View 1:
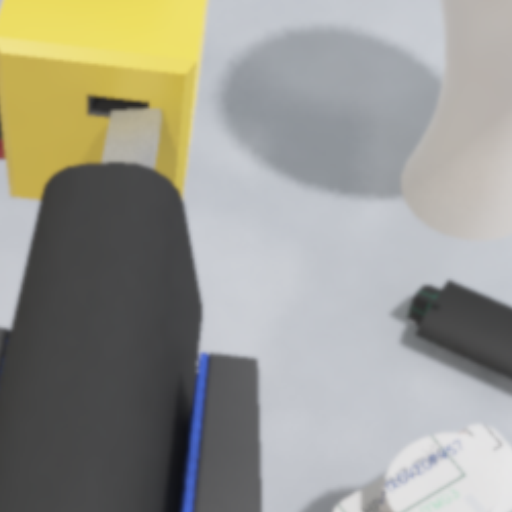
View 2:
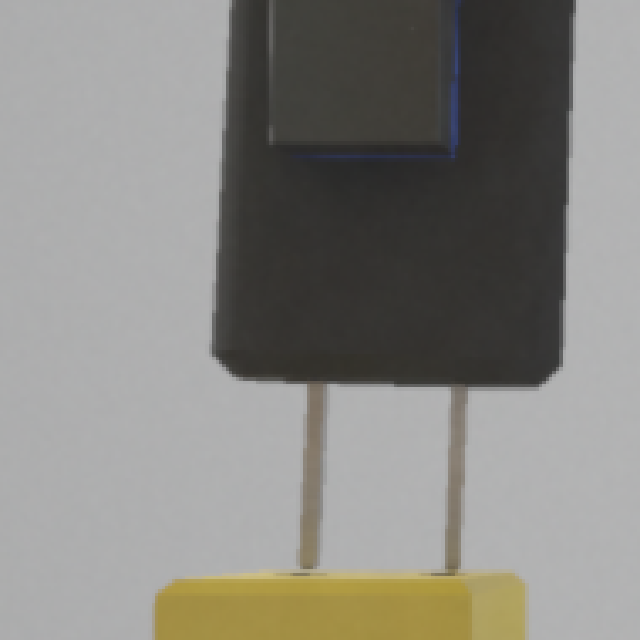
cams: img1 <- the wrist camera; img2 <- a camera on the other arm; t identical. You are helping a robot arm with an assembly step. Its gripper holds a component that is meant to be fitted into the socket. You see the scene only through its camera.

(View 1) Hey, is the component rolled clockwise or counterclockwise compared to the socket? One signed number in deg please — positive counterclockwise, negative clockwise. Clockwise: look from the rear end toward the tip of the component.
12
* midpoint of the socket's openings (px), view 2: (372, 574)
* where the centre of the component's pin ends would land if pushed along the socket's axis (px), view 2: (381, 572)
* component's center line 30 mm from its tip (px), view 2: (395, 245)
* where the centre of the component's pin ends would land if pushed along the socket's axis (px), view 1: (145, 150)
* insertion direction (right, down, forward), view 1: [0.11, -0.87, 0.49]

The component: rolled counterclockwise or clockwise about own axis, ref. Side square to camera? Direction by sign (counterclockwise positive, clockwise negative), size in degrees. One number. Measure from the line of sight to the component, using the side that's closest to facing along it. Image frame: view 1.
17
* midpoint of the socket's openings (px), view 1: (117, 148)
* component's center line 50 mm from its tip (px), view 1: (91, 482)

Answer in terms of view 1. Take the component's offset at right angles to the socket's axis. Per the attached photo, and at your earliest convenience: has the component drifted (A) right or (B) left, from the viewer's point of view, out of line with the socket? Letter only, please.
A

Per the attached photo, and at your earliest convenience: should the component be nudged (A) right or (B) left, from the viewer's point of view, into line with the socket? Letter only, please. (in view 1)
B
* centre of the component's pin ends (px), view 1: (145, 151)
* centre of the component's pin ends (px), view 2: (381, 569)

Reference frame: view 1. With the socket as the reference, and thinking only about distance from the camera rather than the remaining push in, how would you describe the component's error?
Closer to the camera than the target

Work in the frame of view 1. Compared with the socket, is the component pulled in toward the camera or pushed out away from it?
Pulled in

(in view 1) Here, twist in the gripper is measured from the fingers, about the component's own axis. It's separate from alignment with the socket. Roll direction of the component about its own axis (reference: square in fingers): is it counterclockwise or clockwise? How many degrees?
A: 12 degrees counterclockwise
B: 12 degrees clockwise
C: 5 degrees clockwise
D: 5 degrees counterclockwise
A
